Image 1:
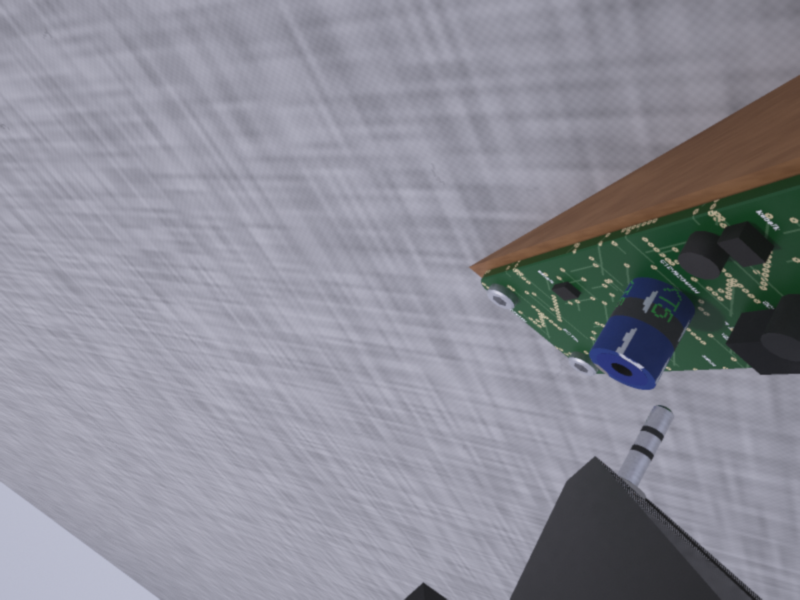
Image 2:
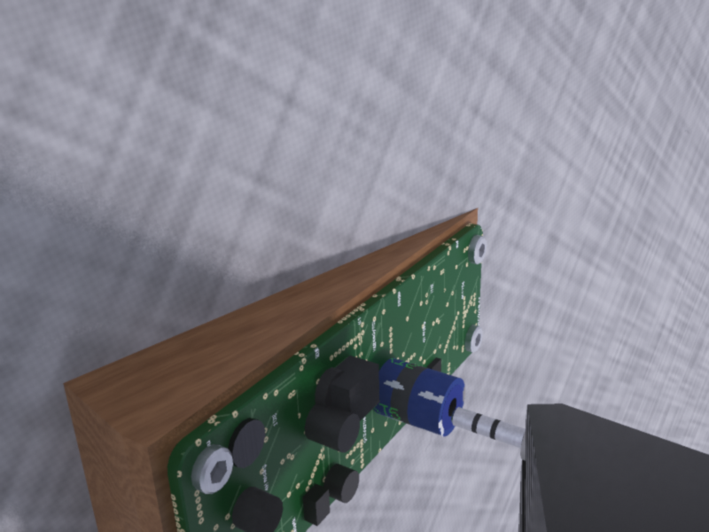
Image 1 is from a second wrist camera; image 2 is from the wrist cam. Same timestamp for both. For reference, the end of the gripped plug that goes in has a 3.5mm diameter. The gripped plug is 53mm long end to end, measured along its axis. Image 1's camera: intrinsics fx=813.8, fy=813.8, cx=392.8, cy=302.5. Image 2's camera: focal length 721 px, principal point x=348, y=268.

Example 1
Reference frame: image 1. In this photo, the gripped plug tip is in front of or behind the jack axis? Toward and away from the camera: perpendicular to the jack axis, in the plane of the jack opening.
In front
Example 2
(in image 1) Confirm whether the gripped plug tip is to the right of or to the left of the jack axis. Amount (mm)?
Right, 8.9 mm
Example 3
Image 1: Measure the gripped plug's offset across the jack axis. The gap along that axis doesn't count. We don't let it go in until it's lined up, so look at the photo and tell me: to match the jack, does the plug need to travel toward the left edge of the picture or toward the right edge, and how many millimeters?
Toward the left edge, 8.9 mm
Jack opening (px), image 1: x=621, y=369
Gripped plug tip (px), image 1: x=665, y=409
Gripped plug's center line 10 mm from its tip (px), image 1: x=636, y=463
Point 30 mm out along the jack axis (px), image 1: x=534, y=525
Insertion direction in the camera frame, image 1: [0.54, -0.79, 0.29]
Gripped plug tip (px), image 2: x=454, y=415
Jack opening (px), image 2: x=452, y=407
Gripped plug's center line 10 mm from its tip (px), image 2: x=505, y=432
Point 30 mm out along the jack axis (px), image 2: x=606, y=457
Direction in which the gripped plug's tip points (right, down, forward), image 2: [-0.84, -0.20, 0.51]
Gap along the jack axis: 4.4 mm
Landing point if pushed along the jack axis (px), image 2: x=432, y=408
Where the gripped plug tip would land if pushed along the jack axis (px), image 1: x=677, y=386
